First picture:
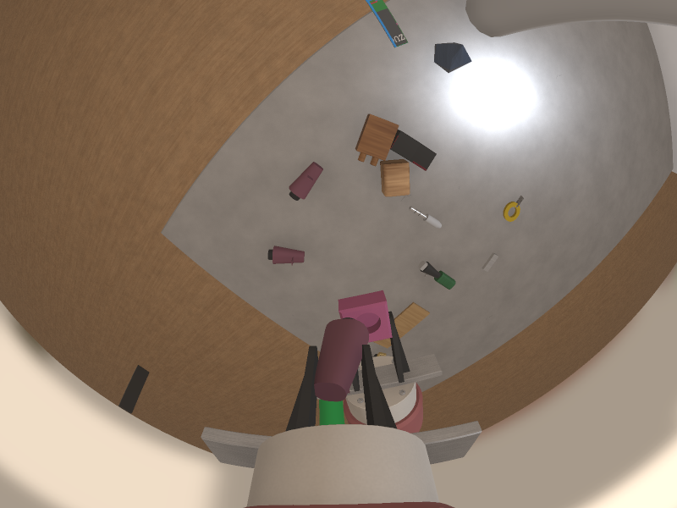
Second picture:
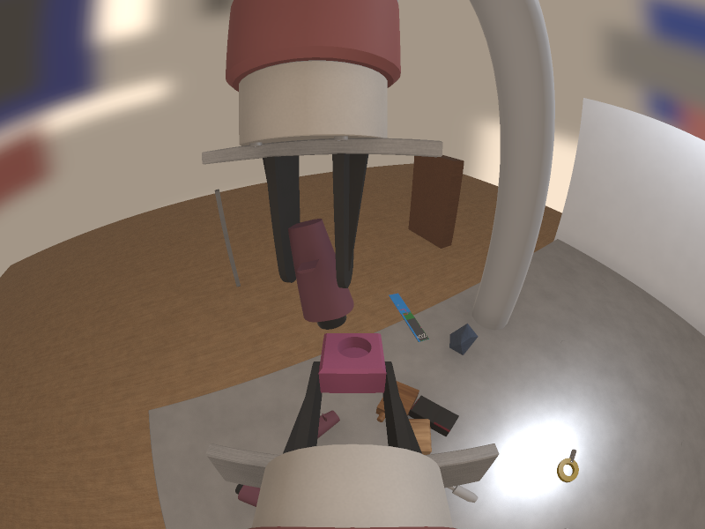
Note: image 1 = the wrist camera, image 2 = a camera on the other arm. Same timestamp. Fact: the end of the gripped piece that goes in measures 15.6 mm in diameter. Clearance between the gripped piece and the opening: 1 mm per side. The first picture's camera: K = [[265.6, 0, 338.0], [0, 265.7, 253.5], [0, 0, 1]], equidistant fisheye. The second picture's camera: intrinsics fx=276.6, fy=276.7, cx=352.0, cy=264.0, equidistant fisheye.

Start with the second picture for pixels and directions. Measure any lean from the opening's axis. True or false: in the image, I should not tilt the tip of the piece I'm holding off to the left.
False
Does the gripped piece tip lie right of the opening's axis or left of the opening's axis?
left
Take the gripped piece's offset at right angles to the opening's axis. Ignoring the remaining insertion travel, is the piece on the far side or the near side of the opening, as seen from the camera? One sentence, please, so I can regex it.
It is on the far side.
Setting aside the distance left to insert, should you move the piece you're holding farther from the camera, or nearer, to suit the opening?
Nearer
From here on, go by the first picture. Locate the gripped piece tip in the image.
(349, 327)
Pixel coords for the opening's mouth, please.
(367, 323)
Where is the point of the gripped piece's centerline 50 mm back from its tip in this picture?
(330, 388)
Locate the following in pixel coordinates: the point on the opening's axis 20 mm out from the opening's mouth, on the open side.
(371, 342)
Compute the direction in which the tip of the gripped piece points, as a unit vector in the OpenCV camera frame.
[0.21, -0.36, 0.91]
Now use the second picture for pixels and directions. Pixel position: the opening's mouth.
(354, 346)
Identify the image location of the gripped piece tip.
(332, 321)
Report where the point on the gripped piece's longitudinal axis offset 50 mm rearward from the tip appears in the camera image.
(306, 229)
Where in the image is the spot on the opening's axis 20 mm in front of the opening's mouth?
(354, 314)
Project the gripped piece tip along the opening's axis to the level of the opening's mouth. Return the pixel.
(333, 337)
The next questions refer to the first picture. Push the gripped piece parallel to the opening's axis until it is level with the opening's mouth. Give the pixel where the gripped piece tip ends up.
(348, 317)
